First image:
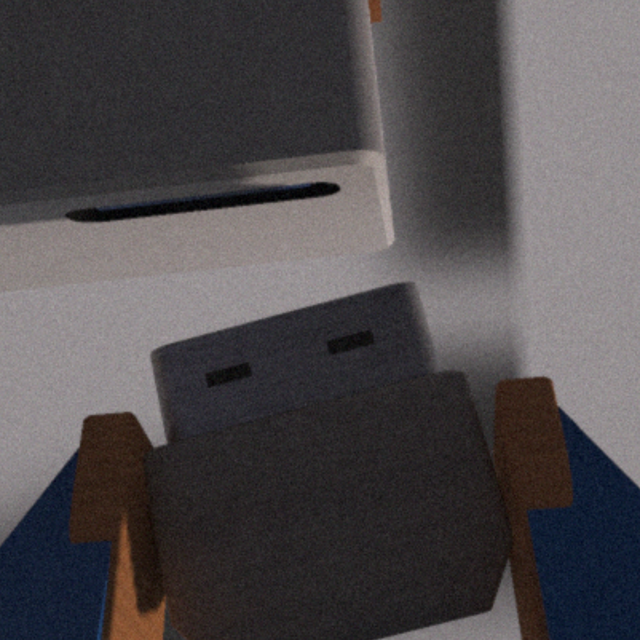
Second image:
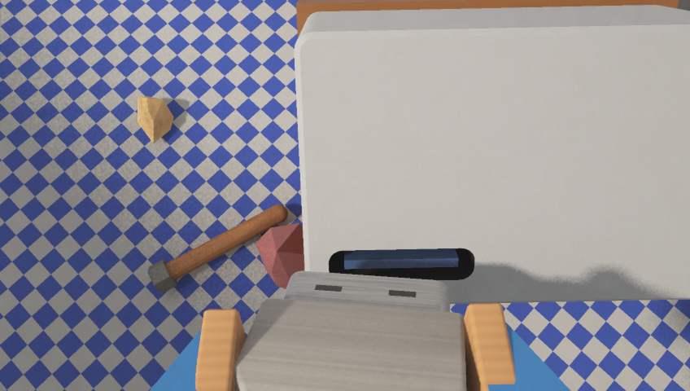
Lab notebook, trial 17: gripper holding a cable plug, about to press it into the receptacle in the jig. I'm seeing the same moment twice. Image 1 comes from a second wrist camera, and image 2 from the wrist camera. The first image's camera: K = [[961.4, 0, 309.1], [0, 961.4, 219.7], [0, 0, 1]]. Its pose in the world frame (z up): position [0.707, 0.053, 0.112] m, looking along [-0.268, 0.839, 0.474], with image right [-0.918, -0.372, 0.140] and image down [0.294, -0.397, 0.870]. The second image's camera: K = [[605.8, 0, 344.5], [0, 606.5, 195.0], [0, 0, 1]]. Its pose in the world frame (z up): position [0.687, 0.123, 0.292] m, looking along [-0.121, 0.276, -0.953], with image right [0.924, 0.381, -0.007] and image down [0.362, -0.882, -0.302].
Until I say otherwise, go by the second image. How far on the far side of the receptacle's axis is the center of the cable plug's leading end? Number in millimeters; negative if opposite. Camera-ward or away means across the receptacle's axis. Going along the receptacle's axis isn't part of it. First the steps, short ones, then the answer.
The second image: leading end at [368, 289], receptacle at [401, 265]
The first image: leading end at [283, 319], receptacle at [202, 203]
Let g be the gap along the axis, d the offset away from the second image's camera, and s the offset to the right in the second image
s ≈ -7.4 mm
In the second image it looks 3.5 mm out along the axis: 0.49 g + 0.87 d + 0.05 s = 3.5
In the first image it looks 13.9 mm out along the axis: 0.97 g - 0.21 d + 0.07 s = 13.9
Solving: g = 14.1 mm, d = -3.5 mm
So: -3.5
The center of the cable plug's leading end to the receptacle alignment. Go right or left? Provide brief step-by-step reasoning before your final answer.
Leading end at [368, 289], receptacle at [401, 265]
Gap along the axis ≈ 14.0 mm
Pushed straight in, it lands at [365, 256]
Its miss has a component of 34.3 px left
Scale that way ≈ 4.61 px/mm
Offset = 34.3 / 4.61 = 7.4 mm
So: right
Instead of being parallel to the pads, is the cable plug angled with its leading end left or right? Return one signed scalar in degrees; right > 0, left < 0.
+10
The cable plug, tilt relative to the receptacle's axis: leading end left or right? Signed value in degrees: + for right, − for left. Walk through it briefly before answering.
Leading end at [368, 289]
20 mm back along its center line: [354, 362]
If it were straight, that would be at [373, 353]
The difference has a component of 20.6 px left
At about 6.03 px/mm, that's 20.6 / 6.03 = 3.4 mm
Its rear end leans asin(3.4 / 20) = 10° that way, so its leading end points right
So: +10
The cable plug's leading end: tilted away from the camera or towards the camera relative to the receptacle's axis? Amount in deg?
towards, 5°
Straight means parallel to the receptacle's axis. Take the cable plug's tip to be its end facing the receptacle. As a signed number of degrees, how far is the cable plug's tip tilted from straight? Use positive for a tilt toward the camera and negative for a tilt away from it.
+5°
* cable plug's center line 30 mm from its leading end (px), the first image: [349, 594]
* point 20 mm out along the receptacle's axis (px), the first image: [215, 378]
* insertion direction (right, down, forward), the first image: [-0.09, -0.98, 0.20]
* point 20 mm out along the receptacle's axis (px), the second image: [411, 317]
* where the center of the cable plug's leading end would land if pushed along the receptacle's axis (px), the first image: [273, 200]
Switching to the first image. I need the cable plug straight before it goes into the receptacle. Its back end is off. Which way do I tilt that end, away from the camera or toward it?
Away from the camera.
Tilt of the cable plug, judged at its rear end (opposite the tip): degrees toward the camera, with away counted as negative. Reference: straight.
7°
